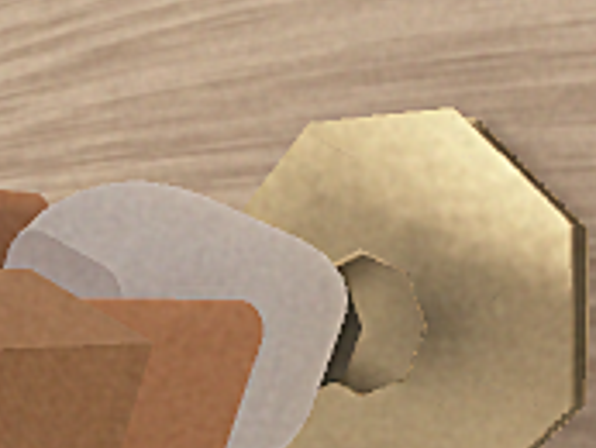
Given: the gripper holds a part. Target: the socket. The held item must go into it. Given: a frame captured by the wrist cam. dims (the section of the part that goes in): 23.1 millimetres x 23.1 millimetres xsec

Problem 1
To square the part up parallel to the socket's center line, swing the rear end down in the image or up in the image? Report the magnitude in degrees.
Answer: 0°
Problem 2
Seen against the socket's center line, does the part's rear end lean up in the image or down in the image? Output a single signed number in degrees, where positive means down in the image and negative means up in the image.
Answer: 0
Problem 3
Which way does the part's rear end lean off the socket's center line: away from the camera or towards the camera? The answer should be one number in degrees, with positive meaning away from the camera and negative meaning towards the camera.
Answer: 0
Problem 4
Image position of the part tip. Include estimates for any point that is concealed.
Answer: [305, 326]
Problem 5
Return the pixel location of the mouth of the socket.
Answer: [359, 324]
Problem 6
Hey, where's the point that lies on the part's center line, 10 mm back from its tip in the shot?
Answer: [272, 327]
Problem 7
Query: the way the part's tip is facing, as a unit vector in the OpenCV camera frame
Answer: [0.56, -0.02, 0.83]
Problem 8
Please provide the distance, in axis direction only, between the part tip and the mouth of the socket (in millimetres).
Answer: 19.5
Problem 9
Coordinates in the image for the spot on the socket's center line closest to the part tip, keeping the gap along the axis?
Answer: [305, 326]
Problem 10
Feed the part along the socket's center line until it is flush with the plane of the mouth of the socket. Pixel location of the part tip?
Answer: [359, 324]
